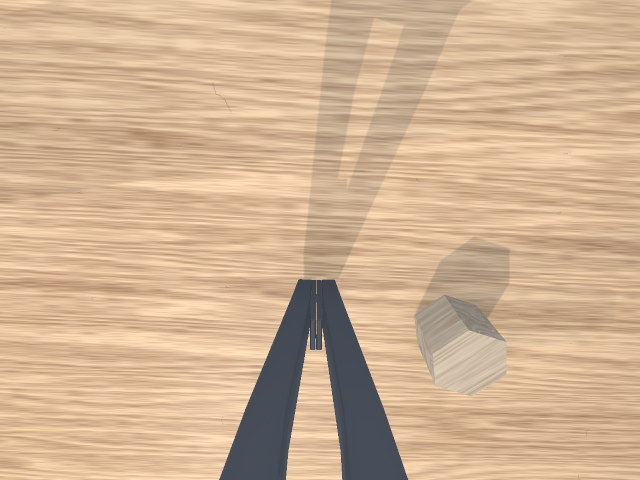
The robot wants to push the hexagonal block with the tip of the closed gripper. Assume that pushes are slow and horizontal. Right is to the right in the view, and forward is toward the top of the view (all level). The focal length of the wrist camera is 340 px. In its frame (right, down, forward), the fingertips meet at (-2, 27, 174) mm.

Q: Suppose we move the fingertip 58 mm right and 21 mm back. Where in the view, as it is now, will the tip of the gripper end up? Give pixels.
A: (425, 327)

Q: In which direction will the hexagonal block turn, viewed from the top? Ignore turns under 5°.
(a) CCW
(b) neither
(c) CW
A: b
